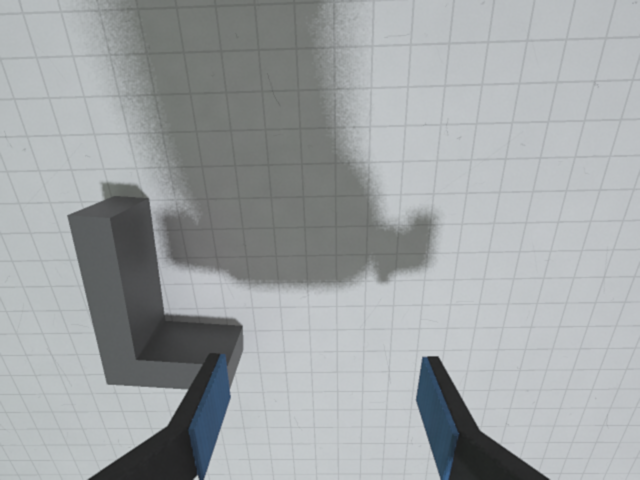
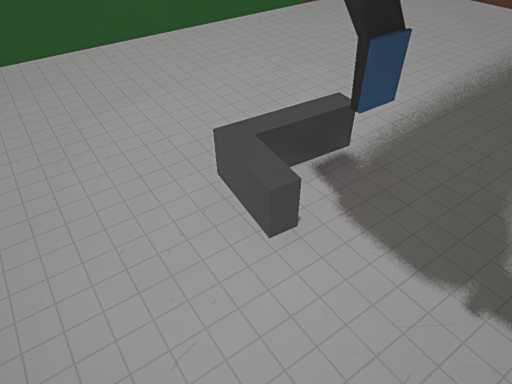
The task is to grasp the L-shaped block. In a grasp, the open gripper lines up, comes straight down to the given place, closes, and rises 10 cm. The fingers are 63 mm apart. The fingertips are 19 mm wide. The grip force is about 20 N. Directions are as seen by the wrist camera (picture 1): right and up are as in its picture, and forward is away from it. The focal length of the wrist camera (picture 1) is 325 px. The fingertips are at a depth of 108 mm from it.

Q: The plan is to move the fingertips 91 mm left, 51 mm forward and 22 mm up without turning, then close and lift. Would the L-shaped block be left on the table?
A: No.
